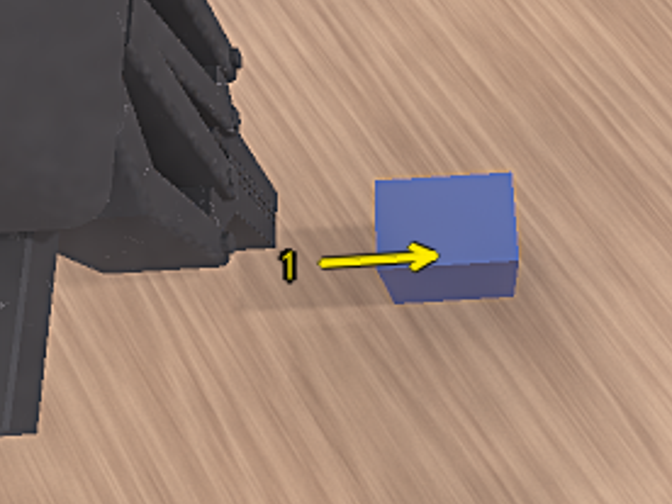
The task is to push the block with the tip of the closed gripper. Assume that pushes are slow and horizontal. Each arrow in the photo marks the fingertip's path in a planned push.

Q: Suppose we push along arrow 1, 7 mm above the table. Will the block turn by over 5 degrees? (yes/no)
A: no
